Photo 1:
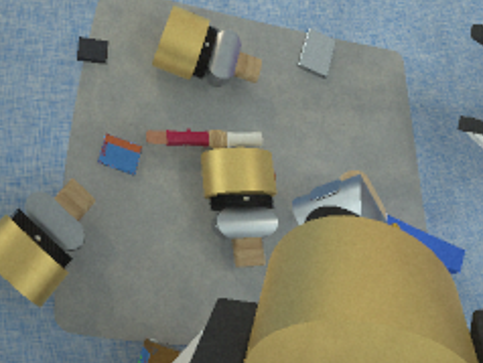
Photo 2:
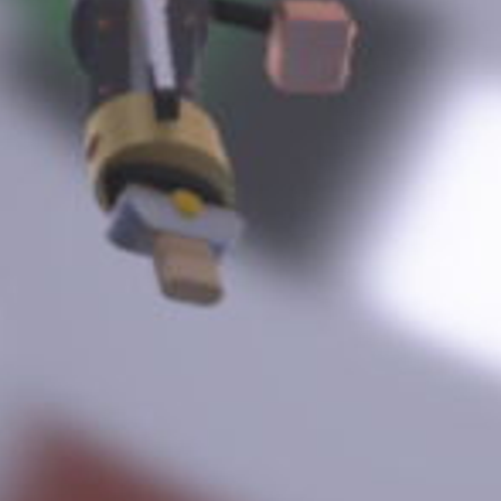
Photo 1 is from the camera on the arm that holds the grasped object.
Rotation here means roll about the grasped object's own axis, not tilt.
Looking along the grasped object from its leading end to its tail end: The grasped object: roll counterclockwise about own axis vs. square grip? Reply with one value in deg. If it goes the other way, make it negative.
-26

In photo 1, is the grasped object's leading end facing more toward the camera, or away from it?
Away

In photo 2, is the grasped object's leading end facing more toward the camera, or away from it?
Toward
